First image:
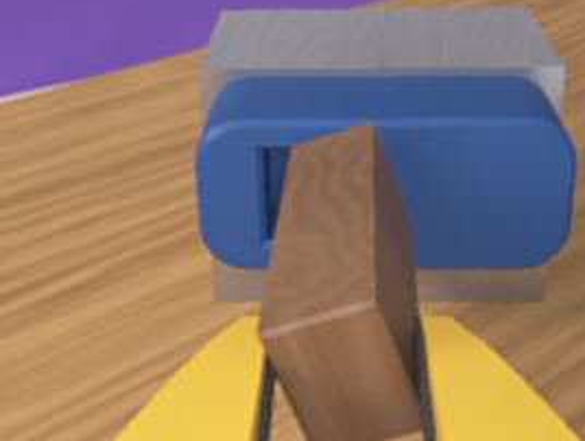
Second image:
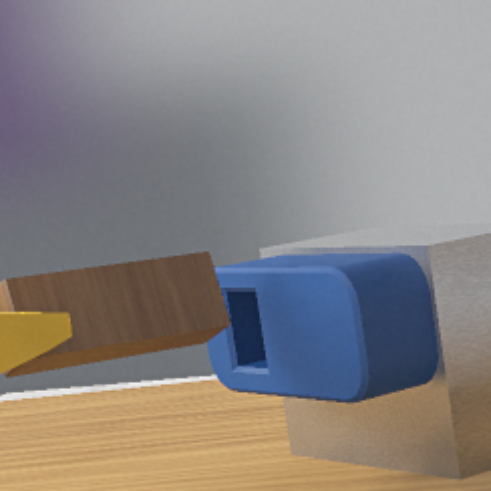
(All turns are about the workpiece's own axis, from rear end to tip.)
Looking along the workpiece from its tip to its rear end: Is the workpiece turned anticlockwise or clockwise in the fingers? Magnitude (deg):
20° clockwise
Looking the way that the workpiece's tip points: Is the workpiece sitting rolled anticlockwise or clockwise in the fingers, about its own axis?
Anticlockwise
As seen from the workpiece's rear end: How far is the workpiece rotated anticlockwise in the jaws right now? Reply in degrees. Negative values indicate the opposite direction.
20
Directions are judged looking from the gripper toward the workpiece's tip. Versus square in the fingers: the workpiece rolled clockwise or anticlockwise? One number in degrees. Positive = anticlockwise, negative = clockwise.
20
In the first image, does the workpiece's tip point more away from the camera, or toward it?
Away
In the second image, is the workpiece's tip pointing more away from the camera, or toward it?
Away
